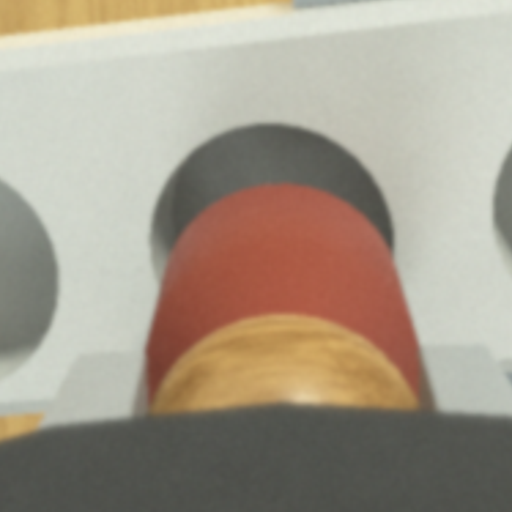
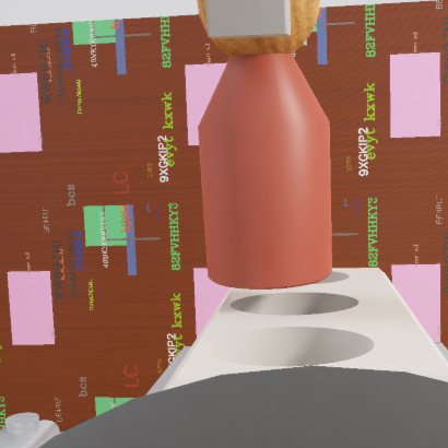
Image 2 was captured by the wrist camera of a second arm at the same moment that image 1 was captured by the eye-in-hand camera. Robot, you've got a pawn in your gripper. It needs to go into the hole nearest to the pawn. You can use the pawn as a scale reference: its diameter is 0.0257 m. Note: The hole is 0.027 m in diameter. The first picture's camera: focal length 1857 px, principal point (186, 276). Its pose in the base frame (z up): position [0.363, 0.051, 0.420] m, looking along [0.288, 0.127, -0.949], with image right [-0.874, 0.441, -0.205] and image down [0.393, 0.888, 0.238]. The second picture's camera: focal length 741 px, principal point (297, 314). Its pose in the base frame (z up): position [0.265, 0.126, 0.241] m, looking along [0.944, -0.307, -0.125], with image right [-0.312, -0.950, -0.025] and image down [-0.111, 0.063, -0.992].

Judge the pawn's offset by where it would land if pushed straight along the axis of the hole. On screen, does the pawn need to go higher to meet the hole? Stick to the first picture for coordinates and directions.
Yes
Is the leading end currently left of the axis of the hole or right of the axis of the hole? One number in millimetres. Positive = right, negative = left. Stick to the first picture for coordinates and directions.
2
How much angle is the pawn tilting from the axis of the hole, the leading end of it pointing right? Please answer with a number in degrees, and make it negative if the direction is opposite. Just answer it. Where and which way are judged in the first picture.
-5
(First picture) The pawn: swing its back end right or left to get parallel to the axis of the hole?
left
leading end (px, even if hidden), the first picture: (280, 301)
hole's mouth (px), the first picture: (271, 245)
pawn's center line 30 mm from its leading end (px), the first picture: (282, 380)
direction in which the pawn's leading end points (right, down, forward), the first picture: [0.04, -0.22, 0.97]
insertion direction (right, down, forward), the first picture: [0.14, -0.23, 0.96]
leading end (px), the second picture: (270, 274)
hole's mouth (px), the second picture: (294, 302)
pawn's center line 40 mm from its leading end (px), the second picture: (261, 71)
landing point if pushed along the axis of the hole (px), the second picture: (271, 303)
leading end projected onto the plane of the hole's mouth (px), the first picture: (285, 288)
